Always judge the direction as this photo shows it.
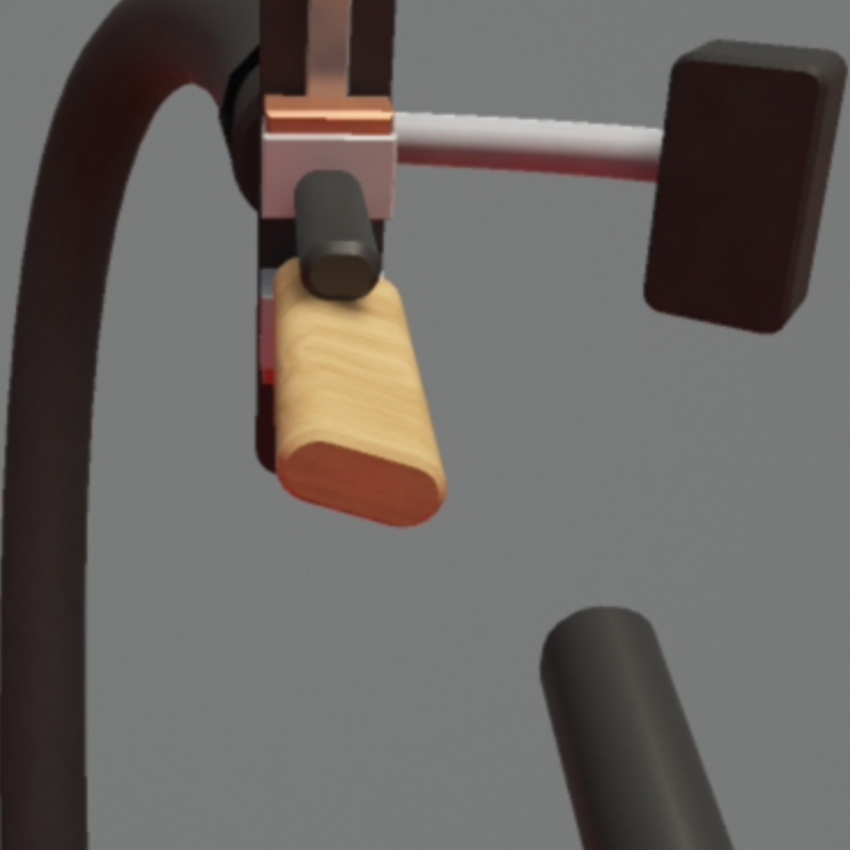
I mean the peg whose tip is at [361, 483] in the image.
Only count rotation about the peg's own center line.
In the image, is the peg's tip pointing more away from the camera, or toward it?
Toward
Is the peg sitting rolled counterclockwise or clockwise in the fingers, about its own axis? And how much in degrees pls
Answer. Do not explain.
Clockwise, 18°
